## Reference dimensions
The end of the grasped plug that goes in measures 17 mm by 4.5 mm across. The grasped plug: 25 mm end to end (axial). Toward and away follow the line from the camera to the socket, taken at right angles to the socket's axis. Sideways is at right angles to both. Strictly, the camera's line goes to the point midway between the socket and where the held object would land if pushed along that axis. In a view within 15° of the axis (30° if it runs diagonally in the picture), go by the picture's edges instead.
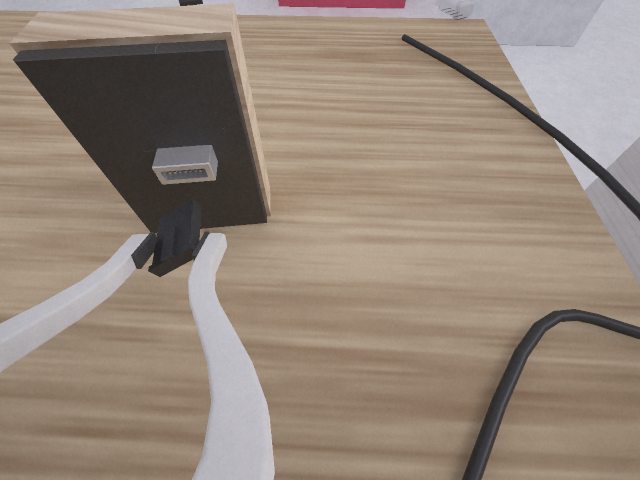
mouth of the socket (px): (184, 174)
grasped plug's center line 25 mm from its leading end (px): (174, 262)
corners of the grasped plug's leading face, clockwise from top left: (159, 218), (193, 198), (201, 205), (168, 224)
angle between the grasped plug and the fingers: 20°
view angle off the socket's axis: 46°
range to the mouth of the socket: 13.7 cm
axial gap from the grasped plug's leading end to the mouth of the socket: 14.6 mm
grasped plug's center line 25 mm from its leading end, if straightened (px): (170, 267)
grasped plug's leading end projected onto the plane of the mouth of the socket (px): (185, 184)

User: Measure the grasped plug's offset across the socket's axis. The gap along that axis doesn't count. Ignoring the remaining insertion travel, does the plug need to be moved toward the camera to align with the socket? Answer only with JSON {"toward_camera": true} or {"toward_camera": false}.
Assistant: {"toward_camera": true}

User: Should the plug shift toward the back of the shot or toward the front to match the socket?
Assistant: Toward the front

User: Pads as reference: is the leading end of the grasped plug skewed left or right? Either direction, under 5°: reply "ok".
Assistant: left

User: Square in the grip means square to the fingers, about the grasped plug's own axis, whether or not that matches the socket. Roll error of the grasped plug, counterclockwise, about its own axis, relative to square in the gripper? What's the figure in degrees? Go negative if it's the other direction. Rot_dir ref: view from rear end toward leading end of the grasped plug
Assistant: 27

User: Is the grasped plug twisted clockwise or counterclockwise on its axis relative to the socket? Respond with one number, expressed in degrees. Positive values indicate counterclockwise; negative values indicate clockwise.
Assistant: 25

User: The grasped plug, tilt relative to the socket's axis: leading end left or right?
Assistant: left

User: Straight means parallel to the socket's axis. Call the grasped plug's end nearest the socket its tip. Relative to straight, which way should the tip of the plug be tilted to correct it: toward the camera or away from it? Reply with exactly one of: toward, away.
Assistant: toward

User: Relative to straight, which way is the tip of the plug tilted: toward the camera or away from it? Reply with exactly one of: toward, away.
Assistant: away
